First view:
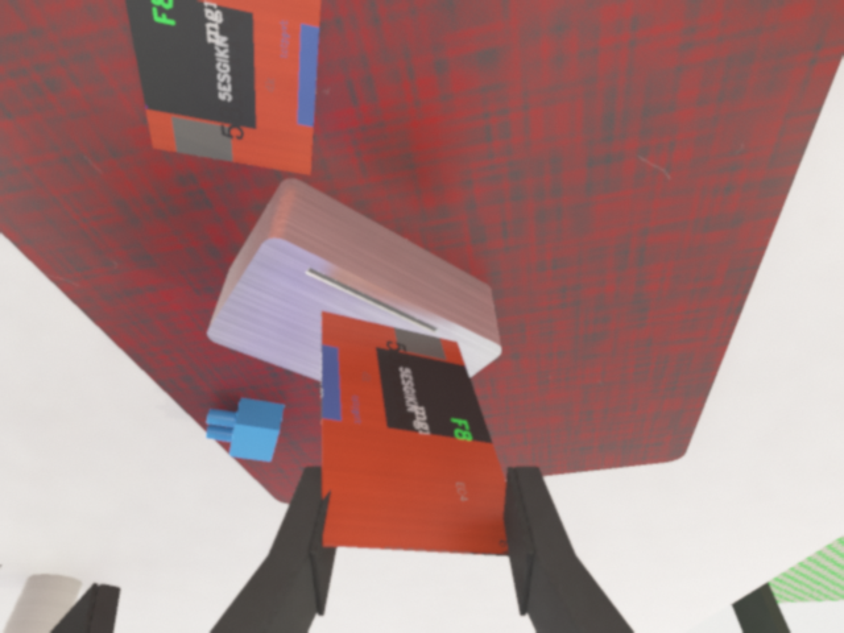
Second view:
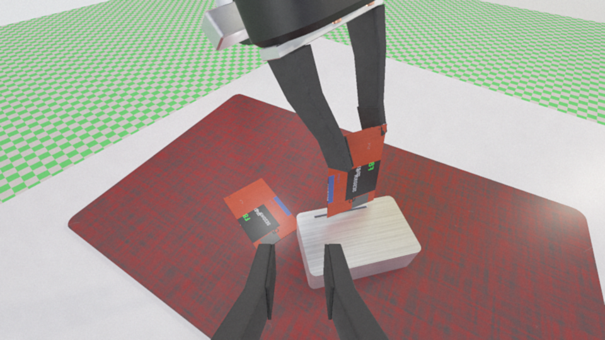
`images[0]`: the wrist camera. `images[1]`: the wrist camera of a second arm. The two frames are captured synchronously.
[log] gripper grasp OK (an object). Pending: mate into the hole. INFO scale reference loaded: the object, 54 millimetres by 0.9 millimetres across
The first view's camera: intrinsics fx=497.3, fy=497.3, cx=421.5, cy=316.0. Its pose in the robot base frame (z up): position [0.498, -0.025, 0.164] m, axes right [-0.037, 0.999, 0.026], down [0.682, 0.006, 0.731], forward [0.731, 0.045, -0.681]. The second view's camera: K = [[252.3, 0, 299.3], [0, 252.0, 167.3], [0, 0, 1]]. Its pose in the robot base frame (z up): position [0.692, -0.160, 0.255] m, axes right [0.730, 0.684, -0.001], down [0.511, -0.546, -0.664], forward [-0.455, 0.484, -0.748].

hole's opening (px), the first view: (376, 302)
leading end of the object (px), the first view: (392, 327)
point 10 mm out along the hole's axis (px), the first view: (375, 323)
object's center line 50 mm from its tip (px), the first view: (412, 432)
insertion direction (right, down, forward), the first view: [-0.03, -0.73, 0.68]
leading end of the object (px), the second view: (350, 208)
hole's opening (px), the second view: (341, 211)
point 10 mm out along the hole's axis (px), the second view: (342, 206)
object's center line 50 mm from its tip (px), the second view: (355, 167)
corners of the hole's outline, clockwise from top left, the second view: (314, 215), (366, 205), (367, 207), (314, 217)
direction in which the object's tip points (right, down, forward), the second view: [0.04, 0.81, 0.59]
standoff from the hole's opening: 6.0 mm
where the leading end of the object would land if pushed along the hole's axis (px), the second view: (350, 211)
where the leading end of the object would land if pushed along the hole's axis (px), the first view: (392, 315)
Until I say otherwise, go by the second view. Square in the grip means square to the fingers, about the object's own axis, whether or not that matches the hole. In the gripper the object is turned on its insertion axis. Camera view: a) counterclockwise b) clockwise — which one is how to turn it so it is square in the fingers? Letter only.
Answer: a
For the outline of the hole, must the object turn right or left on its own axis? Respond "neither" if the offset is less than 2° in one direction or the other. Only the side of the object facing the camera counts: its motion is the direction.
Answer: left
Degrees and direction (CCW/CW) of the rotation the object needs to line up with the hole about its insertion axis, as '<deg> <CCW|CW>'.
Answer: 12 CW
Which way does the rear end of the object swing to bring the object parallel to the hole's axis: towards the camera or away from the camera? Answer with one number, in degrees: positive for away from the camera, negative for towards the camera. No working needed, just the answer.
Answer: -11
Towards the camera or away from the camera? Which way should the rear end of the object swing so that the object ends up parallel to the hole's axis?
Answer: towards
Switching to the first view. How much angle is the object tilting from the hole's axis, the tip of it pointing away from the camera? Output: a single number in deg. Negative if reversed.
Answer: +10
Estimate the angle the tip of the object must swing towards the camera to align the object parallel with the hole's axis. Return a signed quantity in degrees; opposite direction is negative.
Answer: +10
